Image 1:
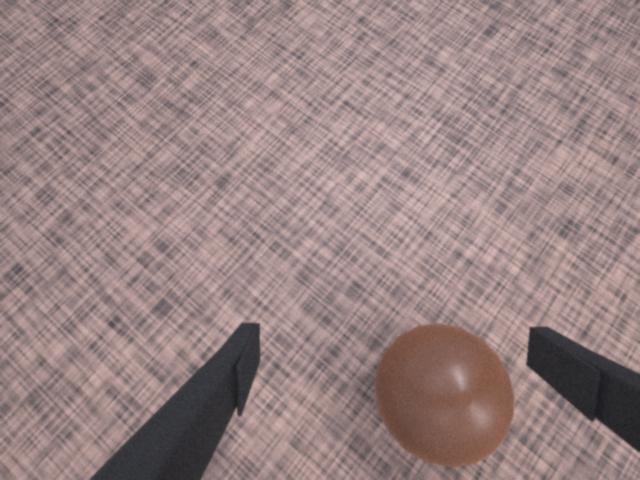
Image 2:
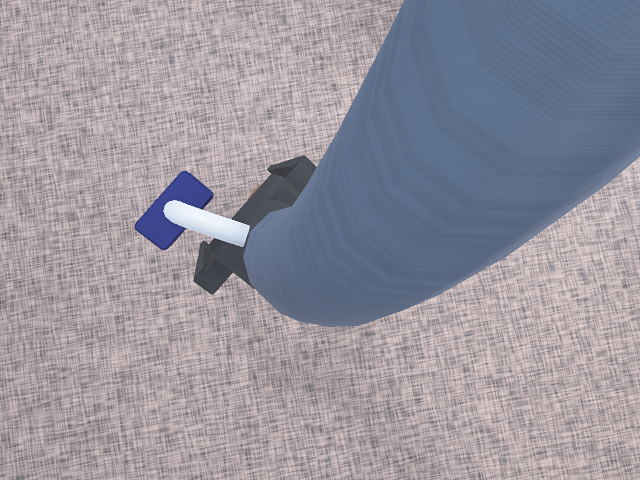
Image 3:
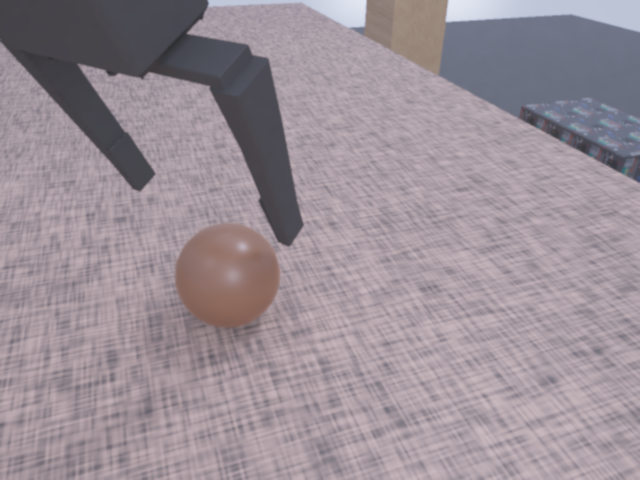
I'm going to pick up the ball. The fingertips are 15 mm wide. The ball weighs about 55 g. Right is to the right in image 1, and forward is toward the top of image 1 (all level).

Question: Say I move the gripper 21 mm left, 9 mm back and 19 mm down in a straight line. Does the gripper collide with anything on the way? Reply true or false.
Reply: true
